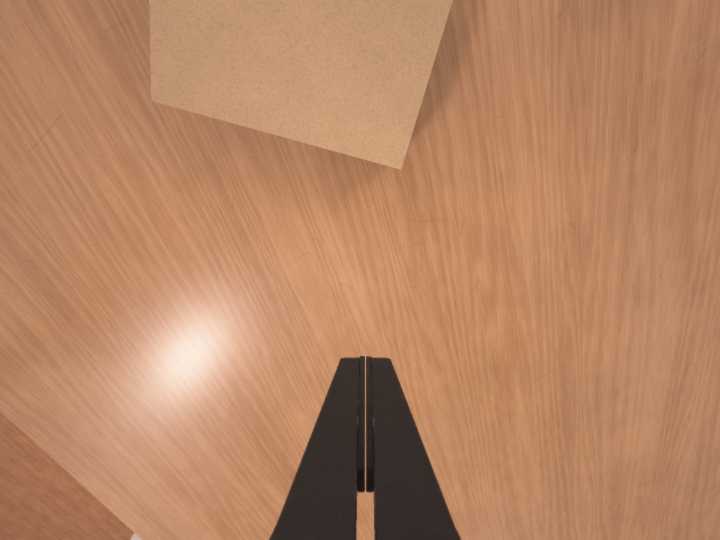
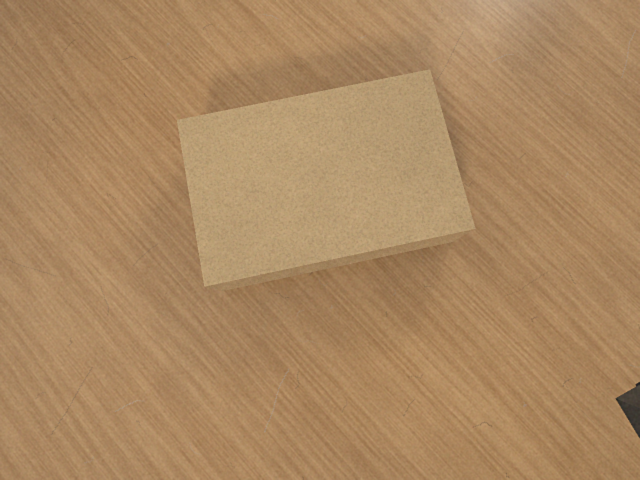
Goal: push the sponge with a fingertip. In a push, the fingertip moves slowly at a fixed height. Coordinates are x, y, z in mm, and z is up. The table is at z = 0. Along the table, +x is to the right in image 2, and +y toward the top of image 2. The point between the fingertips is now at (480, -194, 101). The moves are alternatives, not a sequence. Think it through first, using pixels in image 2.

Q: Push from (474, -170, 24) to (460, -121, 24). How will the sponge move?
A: Center of mass: (322, 184)
Path: (479, 296) to (437, 179)
Looking along the push, its line passes 46 mm right of the center of mass.
Pushing on the right turns it counterclockwise.
Answer: It slides, and turns counterclockwise by about 20° (seen from above).

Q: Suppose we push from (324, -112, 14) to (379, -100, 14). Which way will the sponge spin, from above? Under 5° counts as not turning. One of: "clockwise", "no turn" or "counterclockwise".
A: Center of mass: (322, 184)
Path: (122, 166) to (247, 141)
Looking along the push, its line passes 27 mm left of the center of mass.
Pushing on the left turns it clockwise.
Answer: clockwise

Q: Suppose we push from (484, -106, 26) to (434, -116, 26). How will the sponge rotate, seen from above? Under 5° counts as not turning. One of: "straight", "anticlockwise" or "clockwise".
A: Center of mass: (322, 184)
Path: (495, 142) to (374, 164)
Looking along the push, its line passes 1 mm right of the center of mass.
That leaves almost no lever to turn it.
Answer: straight
